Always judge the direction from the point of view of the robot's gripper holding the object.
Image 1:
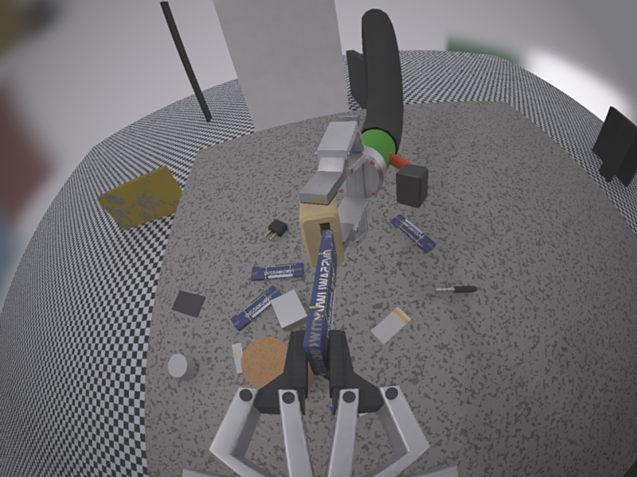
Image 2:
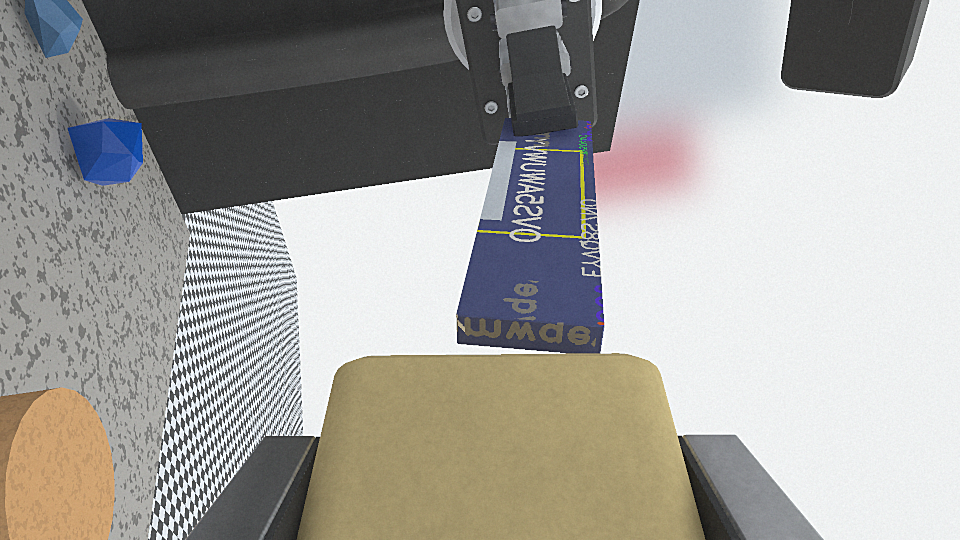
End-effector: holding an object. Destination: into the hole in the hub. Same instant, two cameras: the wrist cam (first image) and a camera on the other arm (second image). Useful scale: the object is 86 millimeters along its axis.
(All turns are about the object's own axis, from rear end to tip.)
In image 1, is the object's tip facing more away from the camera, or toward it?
away

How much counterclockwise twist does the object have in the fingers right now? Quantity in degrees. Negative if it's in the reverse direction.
9.0
